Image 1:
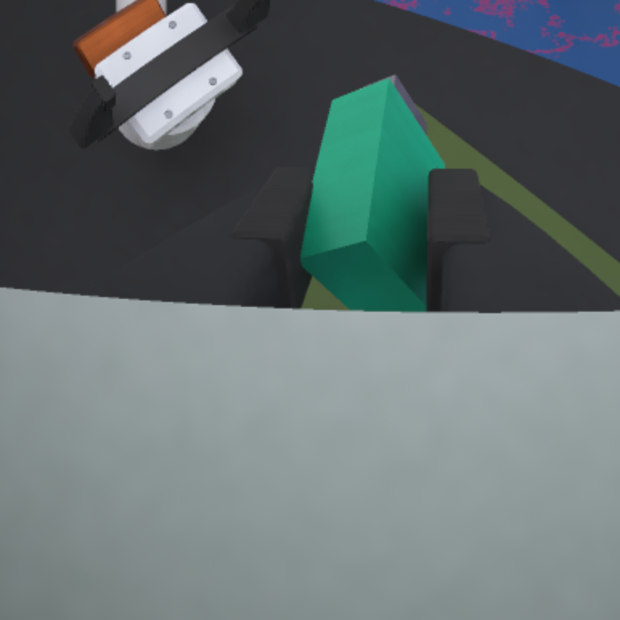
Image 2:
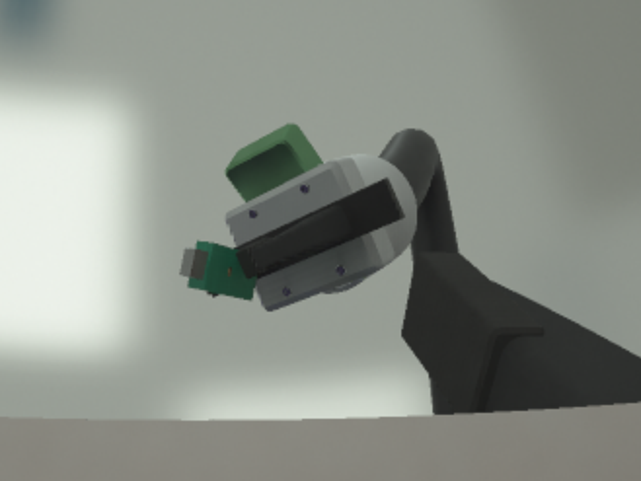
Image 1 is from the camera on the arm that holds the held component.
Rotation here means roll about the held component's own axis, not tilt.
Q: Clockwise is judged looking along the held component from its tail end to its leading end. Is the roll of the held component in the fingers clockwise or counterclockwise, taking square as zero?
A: counterclockwise

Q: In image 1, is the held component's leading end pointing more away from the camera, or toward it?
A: away
